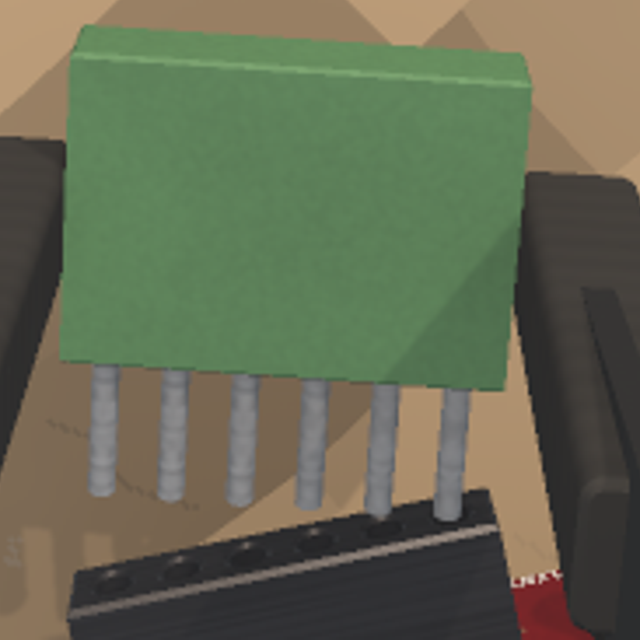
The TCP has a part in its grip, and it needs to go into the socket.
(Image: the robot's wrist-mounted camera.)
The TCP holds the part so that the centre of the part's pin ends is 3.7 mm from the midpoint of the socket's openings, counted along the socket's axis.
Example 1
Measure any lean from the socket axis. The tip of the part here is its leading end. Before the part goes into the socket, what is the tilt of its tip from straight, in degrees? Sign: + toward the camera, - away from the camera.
-9°
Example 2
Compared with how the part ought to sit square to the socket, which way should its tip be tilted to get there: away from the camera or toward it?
Toward it
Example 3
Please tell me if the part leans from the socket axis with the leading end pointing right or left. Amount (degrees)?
14° left
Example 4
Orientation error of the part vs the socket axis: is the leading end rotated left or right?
Left
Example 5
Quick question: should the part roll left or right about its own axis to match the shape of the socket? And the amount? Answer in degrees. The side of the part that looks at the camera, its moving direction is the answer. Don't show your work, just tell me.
4° right
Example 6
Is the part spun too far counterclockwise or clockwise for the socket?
Clockwise
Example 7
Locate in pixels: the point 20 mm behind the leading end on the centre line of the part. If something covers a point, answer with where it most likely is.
(289, 250)
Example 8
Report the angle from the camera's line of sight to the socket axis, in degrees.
63
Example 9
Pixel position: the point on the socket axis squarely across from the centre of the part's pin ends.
(271, 500)
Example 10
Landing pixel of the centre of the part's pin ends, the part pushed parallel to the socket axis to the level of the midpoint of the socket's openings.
(283, 547)
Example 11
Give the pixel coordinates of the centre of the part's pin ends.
(273, 500)
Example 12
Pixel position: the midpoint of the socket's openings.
(281, 547)
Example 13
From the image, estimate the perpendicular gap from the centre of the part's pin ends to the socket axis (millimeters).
0
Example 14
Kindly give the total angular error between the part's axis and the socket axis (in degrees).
16
